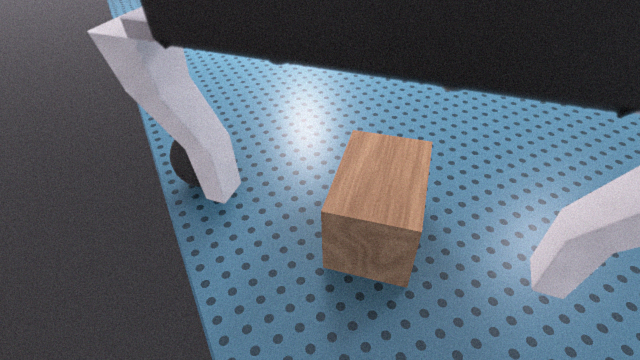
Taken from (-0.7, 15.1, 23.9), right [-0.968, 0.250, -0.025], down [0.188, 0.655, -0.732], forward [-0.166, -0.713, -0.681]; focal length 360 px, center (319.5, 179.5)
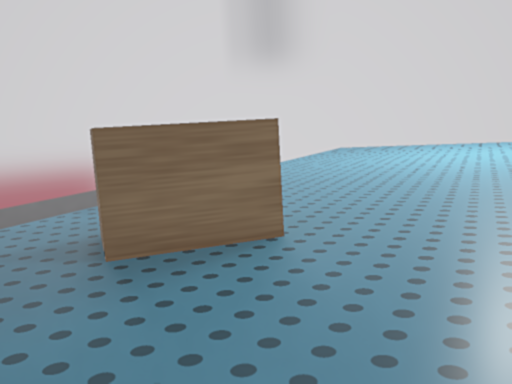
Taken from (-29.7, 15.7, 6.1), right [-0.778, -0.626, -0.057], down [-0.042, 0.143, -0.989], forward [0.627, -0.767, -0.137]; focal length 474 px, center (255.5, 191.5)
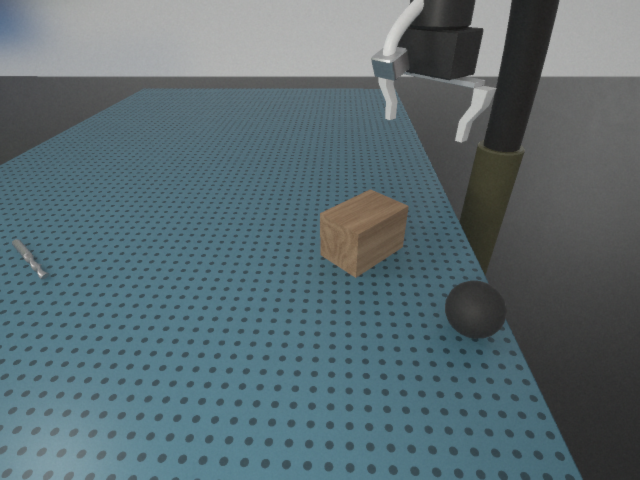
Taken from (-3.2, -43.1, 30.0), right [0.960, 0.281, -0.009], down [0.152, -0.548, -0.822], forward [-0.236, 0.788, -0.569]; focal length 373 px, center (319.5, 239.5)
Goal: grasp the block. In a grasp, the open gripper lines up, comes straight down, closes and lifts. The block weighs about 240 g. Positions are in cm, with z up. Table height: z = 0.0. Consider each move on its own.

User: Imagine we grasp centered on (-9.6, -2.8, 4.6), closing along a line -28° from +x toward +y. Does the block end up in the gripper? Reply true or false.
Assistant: true

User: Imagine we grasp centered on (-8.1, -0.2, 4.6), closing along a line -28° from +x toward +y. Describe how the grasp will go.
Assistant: It's held firmly, and lifts cleanly.

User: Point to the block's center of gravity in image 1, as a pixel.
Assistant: (378, 203)

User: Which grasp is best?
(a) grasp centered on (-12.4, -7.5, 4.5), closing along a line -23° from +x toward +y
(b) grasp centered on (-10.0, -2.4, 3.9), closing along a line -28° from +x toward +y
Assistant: (b)

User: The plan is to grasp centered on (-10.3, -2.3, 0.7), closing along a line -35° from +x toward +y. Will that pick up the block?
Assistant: Yes

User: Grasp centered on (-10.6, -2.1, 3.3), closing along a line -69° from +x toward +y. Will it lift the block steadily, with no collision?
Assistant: No
